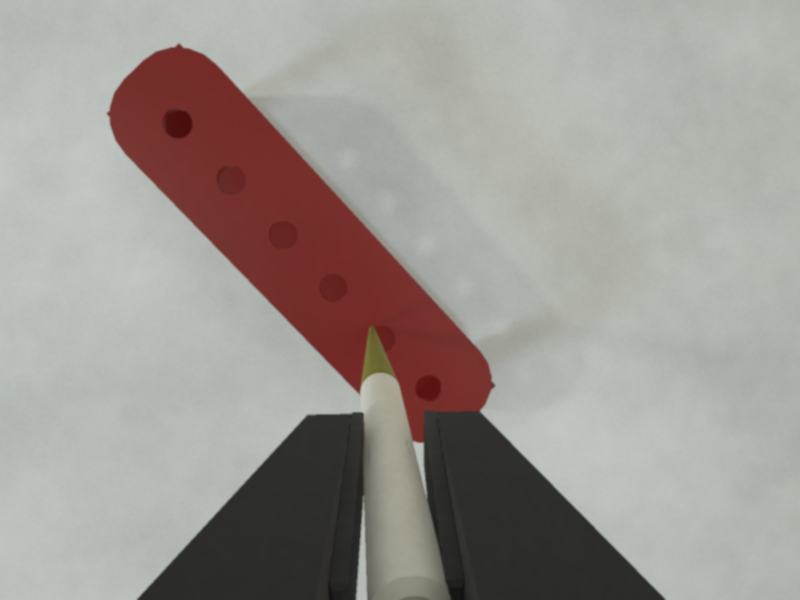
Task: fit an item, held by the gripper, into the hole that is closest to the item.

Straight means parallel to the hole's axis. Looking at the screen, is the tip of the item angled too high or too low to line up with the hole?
Too high

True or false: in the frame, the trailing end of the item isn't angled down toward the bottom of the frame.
False

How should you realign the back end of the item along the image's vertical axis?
Tilt it up

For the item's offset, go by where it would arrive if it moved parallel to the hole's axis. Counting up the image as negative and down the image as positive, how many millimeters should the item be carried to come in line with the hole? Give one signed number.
+3.4 mm

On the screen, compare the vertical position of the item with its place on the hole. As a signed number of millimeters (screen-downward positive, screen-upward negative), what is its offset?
-3.4 mm

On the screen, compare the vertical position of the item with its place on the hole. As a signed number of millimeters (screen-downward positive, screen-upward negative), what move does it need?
+3.4 mm

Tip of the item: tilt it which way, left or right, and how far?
3° to the right

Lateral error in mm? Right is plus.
-2.8 mm

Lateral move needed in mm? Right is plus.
2.8 mm

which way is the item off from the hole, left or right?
left
